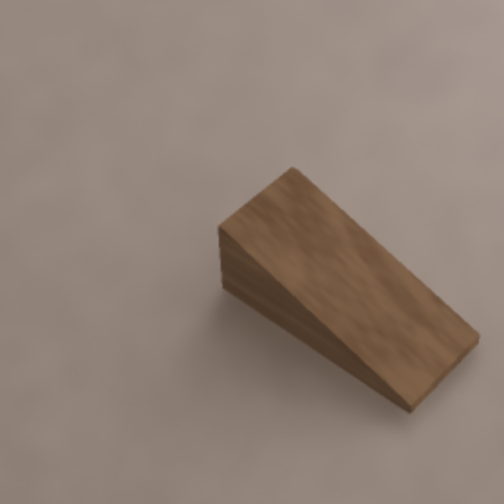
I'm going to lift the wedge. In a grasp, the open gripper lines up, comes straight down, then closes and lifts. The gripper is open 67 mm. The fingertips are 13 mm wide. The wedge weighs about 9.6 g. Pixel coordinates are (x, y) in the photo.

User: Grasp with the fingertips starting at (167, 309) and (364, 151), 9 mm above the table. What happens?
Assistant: It's held firmly, and lifts cleanly.
